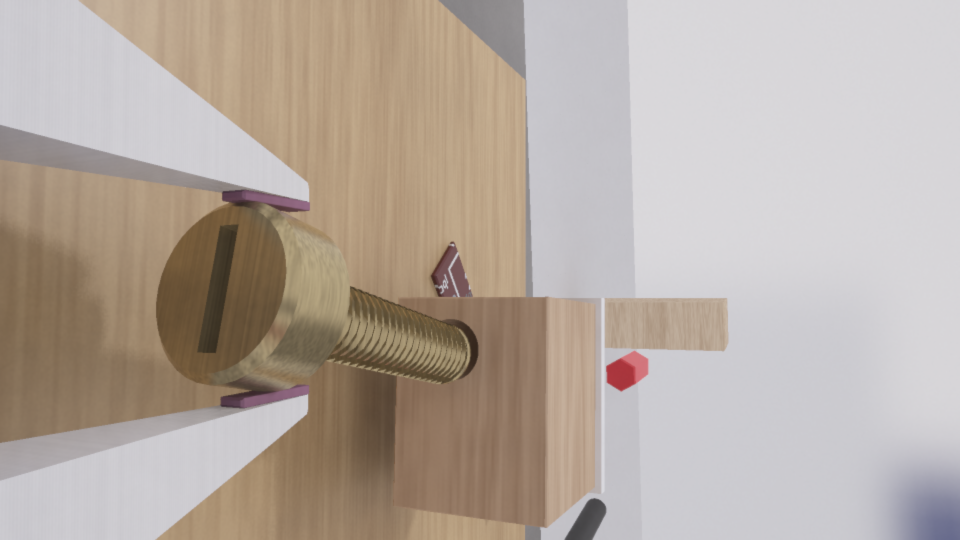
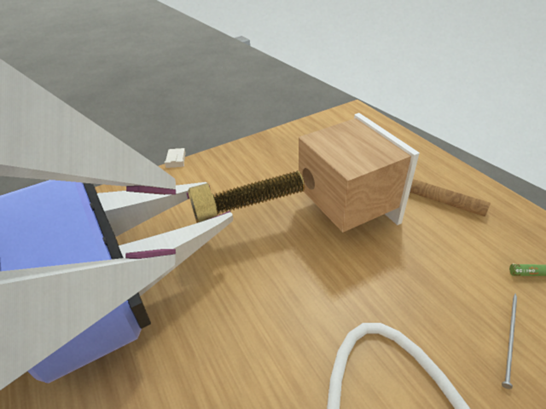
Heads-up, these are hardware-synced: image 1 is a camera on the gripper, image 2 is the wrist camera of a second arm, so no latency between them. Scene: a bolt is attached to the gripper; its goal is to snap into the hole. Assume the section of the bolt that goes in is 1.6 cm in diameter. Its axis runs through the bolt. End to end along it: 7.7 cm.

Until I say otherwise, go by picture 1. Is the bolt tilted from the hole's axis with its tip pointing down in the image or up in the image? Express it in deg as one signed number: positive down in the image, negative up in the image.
10
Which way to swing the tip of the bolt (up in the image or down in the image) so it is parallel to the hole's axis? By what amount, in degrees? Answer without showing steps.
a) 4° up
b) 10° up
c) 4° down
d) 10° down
b
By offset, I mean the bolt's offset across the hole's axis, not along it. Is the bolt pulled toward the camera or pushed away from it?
pulled
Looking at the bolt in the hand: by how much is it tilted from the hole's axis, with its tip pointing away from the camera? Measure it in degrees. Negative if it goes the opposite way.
-1
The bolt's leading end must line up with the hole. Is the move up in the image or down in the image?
up
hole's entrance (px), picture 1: x=450, y=349
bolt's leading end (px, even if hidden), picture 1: x=444, y=354
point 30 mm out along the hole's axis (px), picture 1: x=392, y=352
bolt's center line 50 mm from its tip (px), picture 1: x=324, y=318
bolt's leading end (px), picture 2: x=300, y=181
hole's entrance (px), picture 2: x=308, y=179
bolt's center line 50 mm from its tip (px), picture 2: x=232, y=199
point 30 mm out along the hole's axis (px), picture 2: x=271, y=192
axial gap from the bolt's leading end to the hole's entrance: 6.9 mm
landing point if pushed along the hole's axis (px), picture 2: x=309, y=177
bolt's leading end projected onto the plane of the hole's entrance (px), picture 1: x=456, y=353
